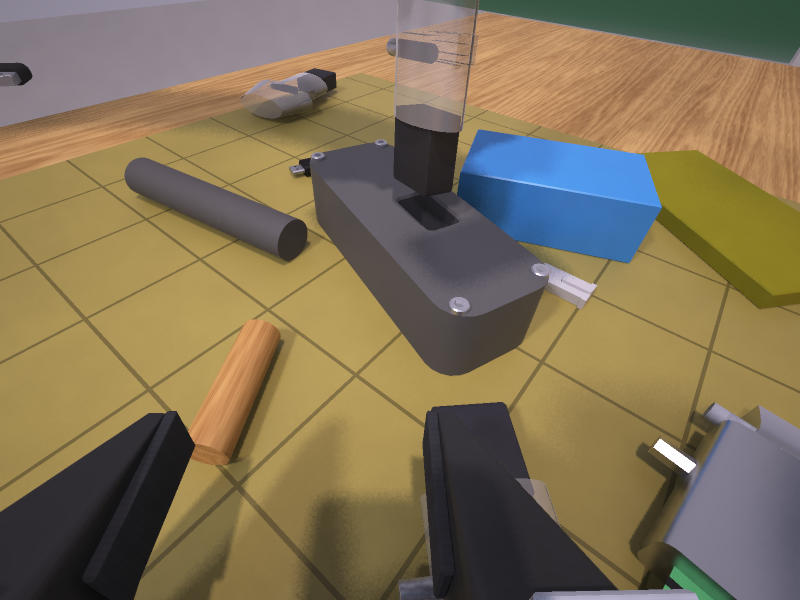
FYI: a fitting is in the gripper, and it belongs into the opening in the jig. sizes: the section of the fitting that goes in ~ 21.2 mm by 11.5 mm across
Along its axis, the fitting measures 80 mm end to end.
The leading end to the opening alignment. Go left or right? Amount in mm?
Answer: Right, 3.3 mm
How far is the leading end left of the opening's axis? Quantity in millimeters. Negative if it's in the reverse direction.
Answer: +3.3
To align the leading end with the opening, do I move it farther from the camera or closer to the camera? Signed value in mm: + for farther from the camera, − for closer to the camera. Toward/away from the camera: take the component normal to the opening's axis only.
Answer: +5.1
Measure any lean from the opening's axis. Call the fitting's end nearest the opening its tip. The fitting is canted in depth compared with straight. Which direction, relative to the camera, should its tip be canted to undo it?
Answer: Away from the camera
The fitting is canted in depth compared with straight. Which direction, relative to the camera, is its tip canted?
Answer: Toward the camera
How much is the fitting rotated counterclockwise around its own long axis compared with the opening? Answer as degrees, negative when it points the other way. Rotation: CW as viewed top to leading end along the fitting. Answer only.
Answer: 0
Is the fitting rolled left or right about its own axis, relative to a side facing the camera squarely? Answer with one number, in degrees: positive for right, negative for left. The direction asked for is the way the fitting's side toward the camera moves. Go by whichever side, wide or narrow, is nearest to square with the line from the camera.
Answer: +35
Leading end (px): [421, 184]
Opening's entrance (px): [428, 209]
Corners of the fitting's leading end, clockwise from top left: [394, 178], [418, 174], [450, 191], [424, 197]
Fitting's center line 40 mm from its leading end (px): [431, 52]
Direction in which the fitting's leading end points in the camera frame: [-0.04, 0.81, 0.59]
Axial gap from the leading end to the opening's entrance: 12.8 mm
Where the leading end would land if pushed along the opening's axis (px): [418, 215]
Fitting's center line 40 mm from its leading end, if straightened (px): [432, 56]
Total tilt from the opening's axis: 9°
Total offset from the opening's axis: 6.0 mm
